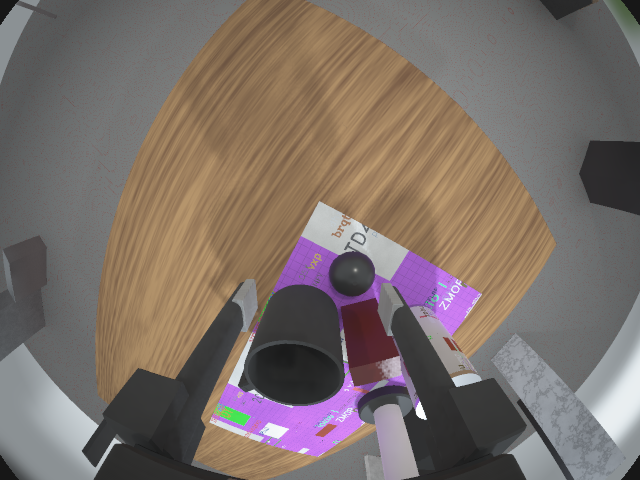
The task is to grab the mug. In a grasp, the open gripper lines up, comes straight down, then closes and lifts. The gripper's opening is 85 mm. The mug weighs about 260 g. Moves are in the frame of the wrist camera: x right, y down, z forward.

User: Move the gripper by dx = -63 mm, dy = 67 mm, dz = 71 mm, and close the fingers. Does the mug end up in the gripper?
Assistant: Yes

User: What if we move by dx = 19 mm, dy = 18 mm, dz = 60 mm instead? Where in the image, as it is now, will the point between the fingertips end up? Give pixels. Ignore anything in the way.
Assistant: (338, 300)

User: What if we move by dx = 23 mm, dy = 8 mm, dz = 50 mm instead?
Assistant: (344, 292)

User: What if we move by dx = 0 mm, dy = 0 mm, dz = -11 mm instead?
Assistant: (317, 301)

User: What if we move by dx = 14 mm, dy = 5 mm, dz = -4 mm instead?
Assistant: (338, 305)

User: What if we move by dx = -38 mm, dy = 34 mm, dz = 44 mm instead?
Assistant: (276, 320)

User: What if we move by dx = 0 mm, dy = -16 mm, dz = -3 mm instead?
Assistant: (317, 275)

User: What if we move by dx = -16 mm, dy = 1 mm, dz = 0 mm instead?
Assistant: (294, 298)

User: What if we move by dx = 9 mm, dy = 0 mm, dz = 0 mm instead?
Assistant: (331, 296)
